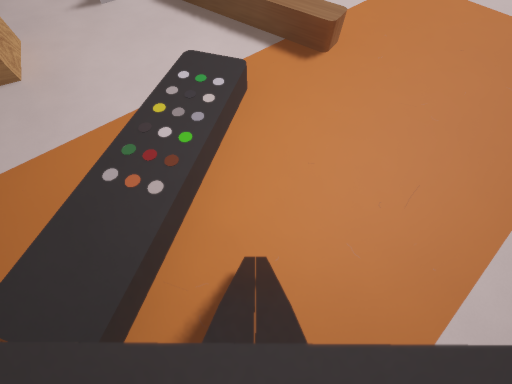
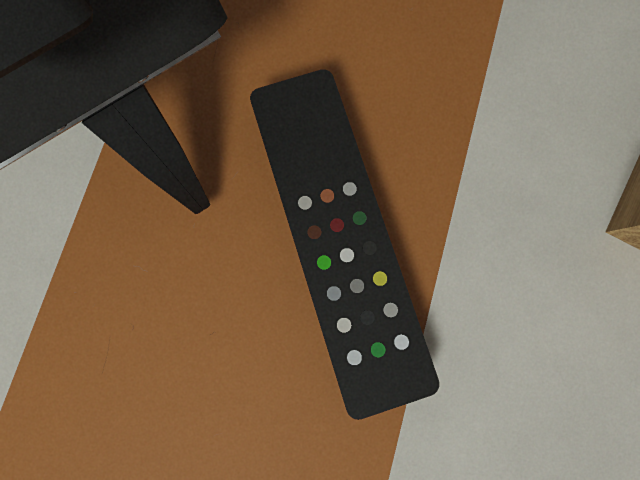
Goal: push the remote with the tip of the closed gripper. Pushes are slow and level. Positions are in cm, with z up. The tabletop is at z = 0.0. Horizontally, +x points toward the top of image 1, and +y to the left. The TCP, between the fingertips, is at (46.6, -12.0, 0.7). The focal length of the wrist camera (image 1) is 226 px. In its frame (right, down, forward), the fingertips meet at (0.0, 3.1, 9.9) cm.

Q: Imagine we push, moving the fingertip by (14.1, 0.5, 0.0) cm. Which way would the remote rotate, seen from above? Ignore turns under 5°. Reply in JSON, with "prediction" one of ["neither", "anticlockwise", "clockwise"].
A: {"prediction": "neither"}

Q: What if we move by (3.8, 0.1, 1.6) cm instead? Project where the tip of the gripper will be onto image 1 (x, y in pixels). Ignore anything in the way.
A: (252, 170)
